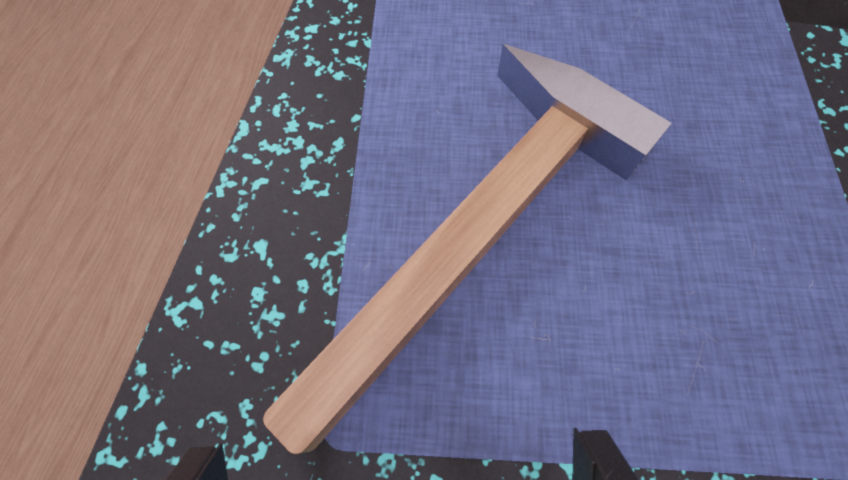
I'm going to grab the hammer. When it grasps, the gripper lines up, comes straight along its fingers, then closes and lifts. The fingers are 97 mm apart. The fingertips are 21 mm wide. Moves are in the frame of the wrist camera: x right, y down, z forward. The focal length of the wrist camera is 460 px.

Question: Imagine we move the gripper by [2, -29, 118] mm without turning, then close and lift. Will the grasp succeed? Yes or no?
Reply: No

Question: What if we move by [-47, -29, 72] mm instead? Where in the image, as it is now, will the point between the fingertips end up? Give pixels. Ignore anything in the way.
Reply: [302, 320]

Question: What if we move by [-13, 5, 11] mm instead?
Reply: [359, 465]
